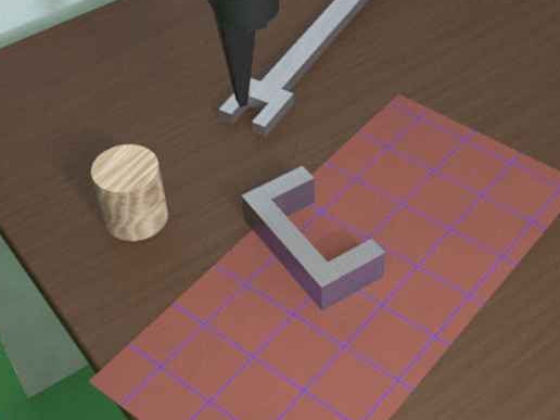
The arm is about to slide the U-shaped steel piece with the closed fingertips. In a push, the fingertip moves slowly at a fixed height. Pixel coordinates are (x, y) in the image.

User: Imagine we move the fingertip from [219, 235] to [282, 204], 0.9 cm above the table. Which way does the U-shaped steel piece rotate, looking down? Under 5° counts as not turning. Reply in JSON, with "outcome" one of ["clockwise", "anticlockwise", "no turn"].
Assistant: {"outcome": "clockwise"}
